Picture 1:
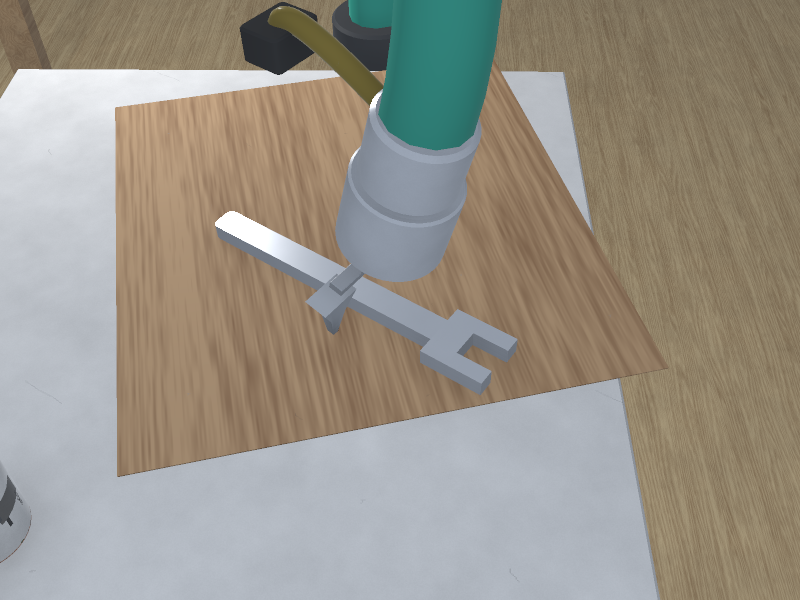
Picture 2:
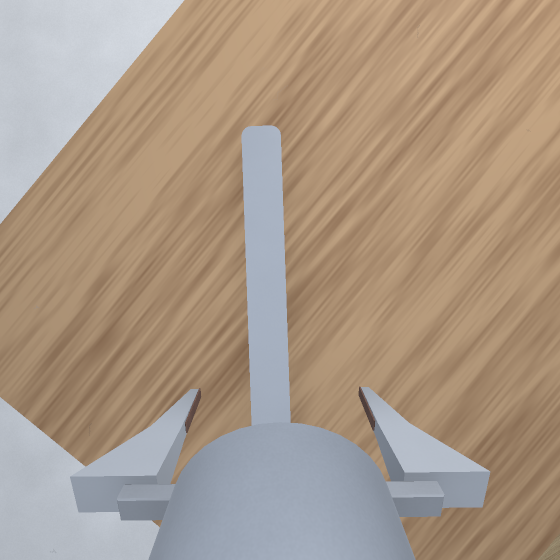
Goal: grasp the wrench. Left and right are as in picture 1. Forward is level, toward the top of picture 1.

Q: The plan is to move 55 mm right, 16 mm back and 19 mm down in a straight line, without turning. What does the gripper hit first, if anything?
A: The table
